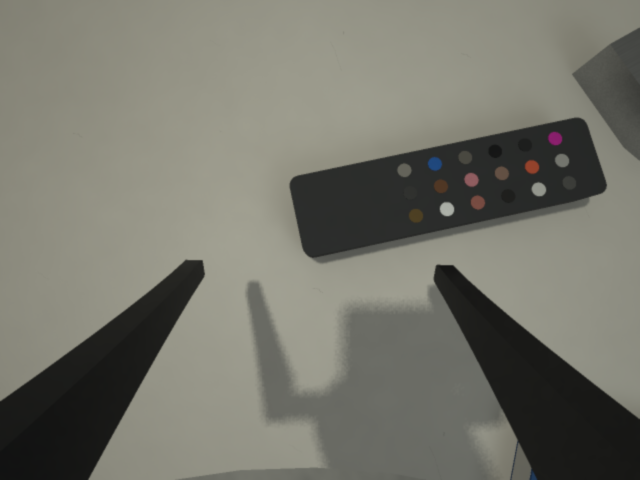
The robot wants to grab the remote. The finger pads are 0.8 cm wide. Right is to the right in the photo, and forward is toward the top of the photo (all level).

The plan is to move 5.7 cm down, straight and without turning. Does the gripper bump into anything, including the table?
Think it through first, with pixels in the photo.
Path of the gripper's tip: [319, 269] to [319, 270]
Height above the table: 4.7 cm to -1.0 cm
After 4.6 cm, a finger hits the table at [227, 273].
Answer: Yes.

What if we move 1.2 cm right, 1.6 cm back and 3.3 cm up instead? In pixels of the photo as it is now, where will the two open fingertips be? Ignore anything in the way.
[199, 320] and [524, 327]

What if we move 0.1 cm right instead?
[207, 267] and [438, 271]

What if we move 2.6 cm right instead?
[270, 267] and [501, 271]

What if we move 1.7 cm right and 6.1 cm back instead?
[243, 433] and [488, 438]

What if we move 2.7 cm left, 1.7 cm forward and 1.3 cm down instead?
[154, 228] and [359, 232]

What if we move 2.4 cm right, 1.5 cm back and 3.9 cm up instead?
[237, 320] and [586, 327]

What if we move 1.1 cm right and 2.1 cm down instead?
[244, 268] and [440, 272]

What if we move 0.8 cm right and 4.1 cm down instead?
[249, 268] and [420, 272]
